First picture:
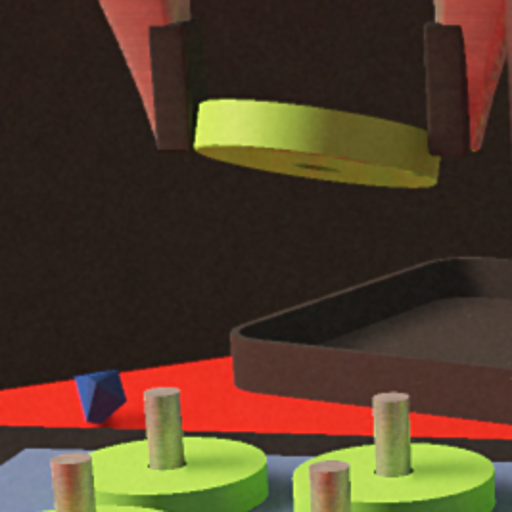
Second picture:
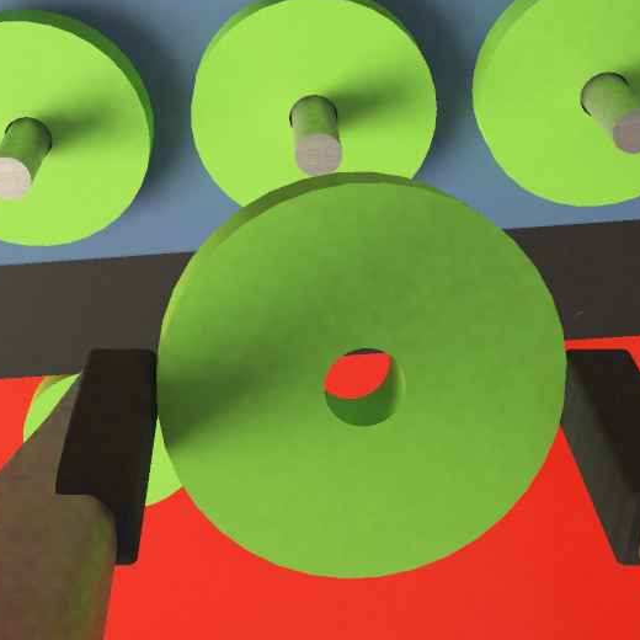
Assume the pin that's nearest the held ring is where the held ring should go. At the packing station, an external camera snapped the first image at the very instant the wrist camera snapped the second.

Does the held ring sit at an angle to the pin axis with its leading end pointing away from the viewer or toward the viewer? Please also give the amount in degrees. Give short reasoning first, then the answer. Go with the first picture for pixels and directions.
If it were straight, the held ring would be seen about 82° from end-on
It's seen about 95° from end-on
Its tail end leans 95 - 82 = 13° away from the viewer, so its leading end points toward the viewer
So: Toward, 13°

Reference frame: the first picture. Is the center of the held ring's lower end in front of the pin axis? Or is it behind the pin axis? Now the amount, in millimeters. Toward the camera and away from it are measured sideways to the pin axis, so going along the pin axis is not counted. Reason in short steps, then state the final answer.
The first picture: leading end at (316,167), pin at (329,466)
The second picture: leading end at (351,362), pin at (318,155)
Let g be the gap along the axis, d the offset away from the first picture's camera, and s the offset to the right in the first picture
s ≈ 0.4 mm
In the first picture it looks 47.9 mm out along the axis: 0.96 g + 0.29 d = 47.9
In the second picture it looks 21.0 mm out along the axis: 0.4 g - 0.89 d - 0.19 s = 21.0
Solving: g = 50.2 mm, d = -1.1 mm
So: In front, 1.1 mm

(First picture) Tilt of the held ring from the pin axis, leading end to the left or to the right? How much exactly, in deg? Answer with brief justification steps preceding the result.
Leading end at (316,167)
10 mm back along its center line: (324,105)
If it were straight, that would be at (313,104)
The difference has a component of 11.0 px to the right
At about 6.31 px/mm, that's 11.0 / 6.31 = 1.7 mm
Its tail end leans asin(1.7 / 10) = 10° that way, so its leading end points to the left
So: Left, 10°

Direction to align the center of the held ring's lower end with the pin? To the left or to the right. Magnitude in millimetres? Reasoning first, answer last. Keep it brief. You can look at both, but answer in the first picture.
Leading end at (316,167), pin at (329,466)
Gap along the axis ≈ 50.2 mm
Pushed straight on, it lands at (331,467)
Its miss has a component of 2.2 px to the right
Scale that way ≈ 5.99 px/mm
Offset = 2.2 / 5.99 = 0.4 mm
So: Left, 0.4 mm

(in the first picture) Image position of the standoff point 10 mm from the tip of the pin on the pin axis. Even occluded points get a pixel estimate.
(326,408)

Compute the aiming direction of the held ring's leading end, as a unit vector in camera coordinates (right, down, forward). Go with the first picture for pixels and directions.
[-0.13, 0.99, 0.04]

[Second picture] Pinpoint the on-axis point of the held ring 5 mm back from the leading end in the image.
(360,379)

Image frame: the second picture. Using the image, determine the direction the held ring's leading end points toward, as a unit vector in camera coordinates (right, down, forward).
[-0.08, -0.18, 0.98]

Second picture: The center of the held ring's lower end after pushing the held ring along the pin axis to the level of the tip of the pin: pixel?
(322,159)

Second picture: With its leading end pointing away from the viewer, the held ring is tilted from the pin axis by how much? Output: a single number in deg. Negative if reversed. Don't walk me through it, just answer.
+15
